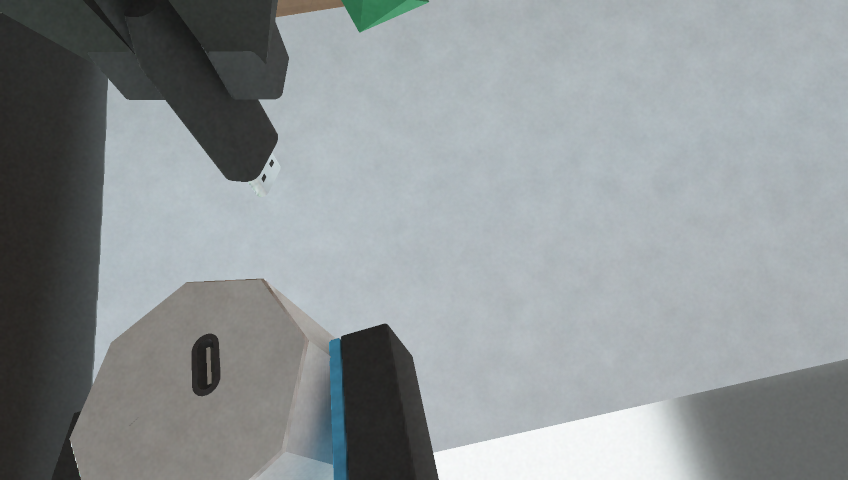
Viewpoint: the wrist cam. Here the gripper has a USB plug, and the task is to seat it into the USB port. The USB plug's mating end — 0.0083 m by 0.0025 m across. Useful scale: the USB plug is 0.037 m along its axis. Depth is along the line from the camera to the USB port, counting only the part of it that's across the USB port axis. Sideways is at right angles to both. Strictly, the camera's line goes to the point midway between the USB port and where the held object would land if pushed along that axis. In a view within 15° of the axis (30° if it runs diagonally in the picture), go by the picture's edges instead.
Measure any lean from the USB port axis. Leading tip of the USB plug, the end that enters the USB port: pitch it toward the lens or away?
Toward the lens
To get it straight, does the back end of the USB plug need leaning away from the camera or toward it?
Away from the camera
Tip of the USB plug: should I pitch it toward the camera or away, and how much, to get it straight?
Toward, 4°
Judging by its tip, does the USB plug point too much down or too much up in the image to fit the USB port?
down
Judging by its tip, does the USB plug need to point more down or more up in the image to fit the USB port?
up
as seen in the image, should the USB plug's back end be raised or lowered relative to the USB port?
it should be lowered.
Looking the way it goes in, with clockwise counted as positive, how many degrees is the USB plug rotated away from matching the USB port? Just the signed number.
+31
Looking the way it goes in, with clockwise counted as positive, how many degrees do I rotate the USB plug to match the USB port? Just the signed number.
-31
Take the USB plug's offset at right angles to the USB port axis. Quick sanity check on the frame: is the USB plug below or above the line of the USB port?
Above
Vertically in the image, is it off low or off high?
High
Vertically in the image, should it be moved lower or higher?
Lower
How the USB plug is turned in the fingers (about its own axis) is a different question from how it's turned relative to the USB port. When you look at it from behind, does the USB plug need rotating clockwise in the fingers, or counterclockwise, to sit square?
counterclockwise
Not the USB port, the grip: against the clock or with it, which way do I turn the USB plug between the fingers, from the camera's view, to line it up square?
against
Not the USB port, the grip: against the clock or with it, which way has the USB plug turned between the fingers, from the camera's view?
with
